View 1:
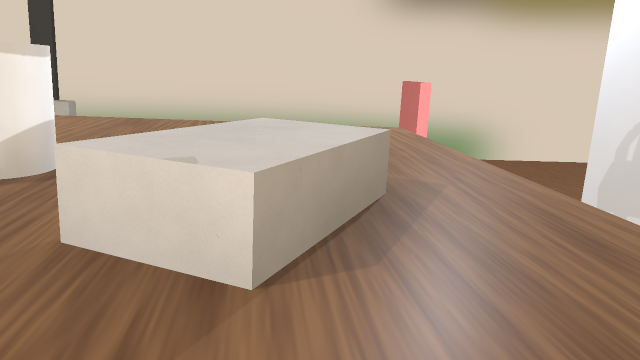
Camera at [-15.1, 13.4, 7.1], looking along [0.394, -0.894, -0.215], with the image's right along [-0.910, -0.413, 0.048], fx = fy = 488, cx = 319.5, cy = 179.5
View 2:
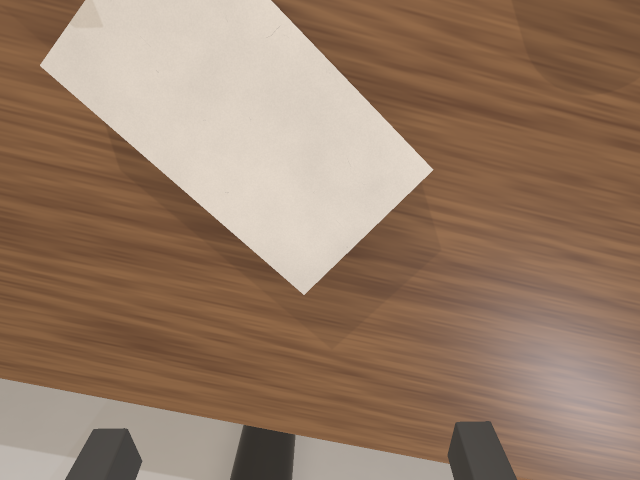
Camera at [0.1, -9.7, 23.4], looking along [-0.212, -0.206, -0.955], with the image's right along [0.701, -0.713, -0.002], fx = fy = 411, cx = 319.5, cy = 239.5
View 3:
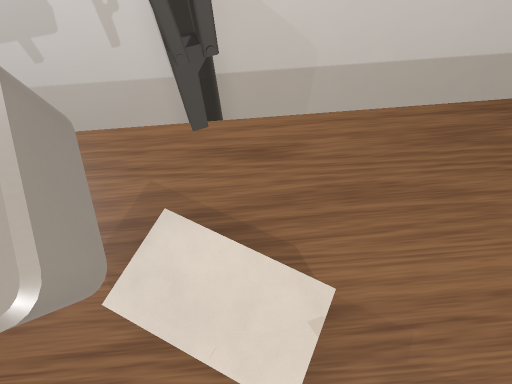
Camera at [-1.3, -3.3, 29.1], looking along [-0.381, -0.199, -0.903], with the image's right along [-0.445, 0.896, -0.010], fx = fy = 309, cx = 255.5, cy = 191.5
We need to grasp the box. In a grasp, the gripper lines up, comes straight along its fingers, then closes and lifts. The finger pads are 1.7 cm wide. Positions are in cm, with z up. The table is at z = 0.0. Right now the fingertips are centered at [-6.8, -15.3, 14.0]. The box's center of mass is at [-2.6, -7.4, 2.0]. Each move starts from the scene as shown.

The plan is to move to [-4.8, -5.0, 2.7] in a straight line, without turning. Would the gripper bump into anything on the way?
Yes

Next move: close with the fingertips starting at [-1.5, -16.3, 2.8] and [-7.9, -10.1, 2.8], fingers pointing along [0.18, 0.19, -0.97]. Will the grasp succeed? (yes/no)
no
